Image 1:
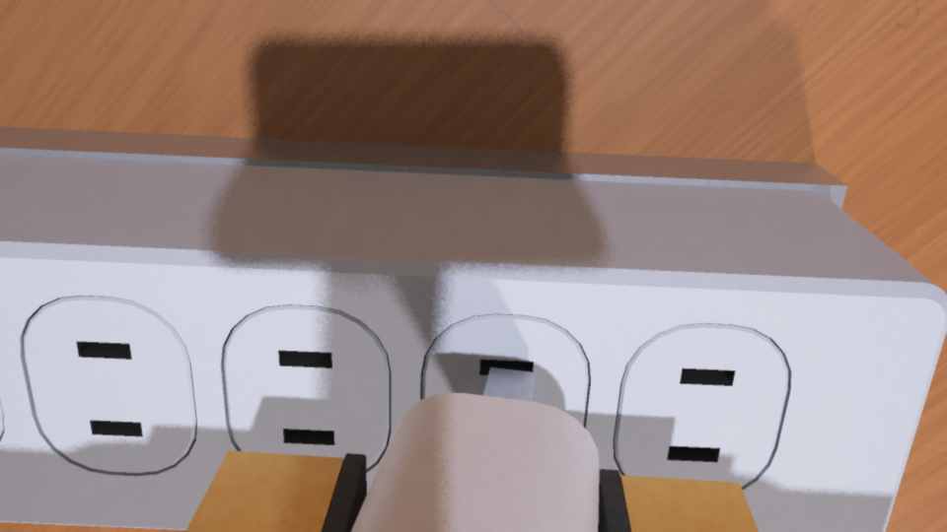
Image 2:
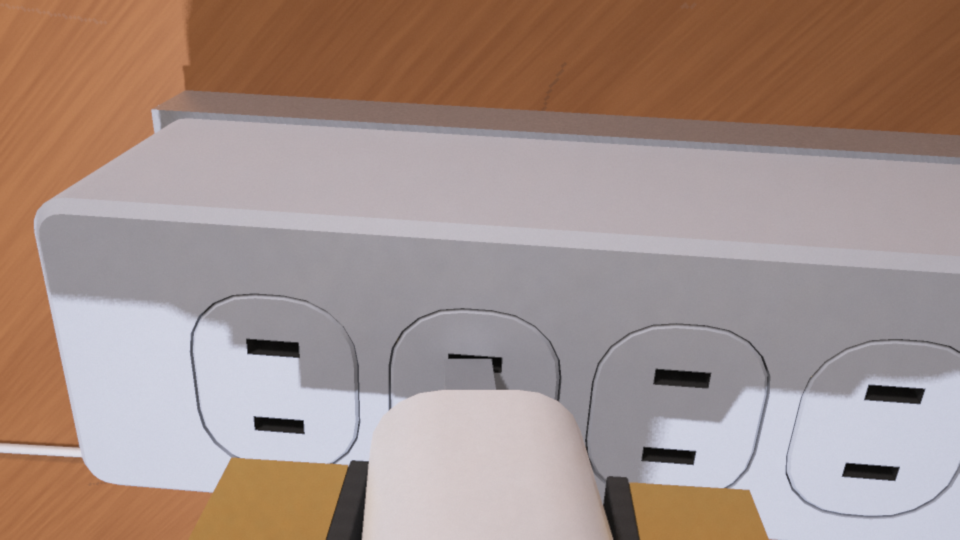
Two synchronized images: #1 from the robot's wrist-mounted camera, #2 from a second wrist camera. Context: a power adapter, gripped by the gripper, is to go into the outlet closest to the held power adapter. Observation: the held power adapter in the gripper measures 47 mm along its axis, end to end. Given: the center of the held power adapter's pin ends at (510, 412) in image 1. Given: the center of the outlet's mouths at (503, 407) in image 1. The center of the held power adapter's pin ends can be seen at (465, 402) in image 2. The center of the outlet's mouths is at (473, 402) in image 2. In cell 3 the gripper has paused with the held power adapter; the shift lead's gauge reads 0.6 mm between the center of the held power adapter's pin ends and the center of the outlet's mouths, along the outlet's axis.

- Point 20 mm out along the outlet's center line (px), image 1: (507, 502)
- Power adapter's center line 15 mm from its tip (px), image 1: (496, 480)
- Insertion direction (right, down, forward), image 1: [0.02, -0.39, 0.92]
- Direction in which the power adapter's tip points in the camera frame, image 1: [0.16, -0.39, 0.91]
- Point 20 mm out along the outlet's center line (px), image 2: (458, 502)
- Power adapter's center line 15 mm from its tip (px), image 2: (472, 473)
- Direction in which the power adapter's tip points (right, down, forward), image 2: [-0.07, -0.42, 0.90]
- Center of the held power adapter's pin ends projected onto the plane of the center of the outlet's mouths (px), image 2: (466, 400)
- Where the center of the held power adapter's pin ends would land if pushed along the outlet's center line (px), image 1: (510, 410)

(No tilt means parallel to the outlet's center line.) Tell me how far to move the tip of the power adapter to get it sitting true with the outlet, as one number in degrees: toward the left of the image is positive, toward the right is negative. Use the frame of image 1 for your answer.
8°

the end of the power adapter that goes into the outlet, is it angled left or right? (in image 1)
right

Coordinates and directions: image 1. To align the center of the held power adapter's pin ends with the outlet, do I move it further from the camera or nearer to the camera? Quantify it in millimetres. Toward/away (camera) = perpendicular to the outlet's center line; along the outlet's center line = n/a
0.5 mm nearer

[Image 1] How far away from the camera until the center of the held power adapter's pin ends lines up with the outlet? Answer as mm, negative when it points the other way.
-0.5

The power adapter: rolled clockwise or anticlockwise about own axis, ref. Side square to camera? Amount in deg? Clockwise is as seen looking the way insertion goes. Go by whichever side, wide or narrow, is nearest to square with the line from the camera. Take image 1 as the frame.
6° anticlockwise

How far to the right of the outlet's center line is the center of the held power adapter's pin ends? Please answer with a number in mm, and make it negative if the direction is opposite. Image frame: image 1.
+0.9

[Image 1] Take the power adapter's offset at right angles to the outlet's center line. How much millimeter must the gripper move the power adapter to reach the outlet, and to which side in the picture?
0.9 mm to the left
